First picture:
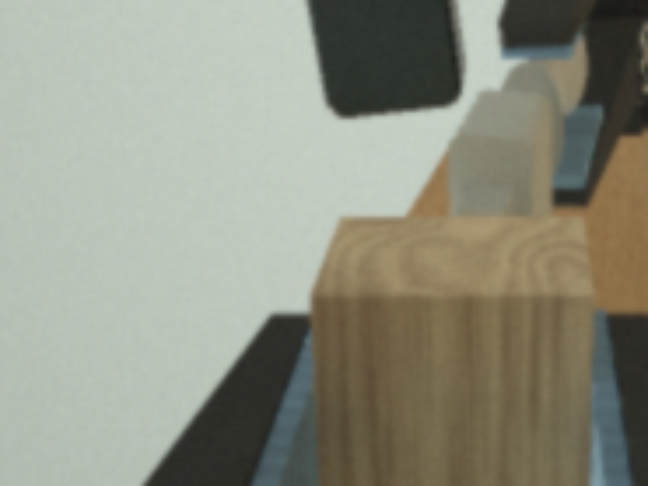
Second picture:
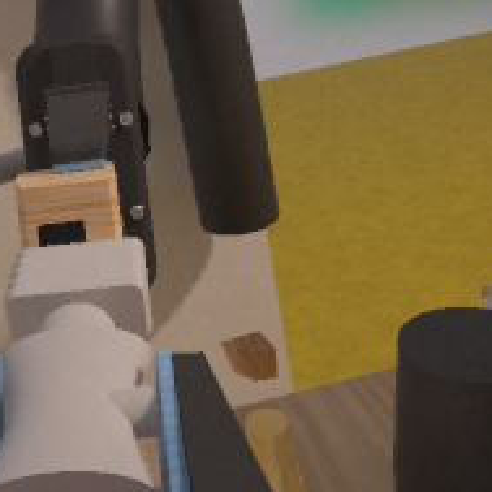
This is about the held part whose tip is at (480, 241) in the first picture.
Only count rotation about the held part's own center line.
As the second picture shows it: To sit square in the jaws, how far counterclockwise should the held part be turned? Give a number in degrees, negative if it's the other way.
-5
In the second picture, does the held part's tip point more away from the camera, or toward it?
Away
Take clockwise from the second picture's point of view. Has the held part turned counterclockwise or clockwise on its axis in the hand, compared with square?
Counterclockwise
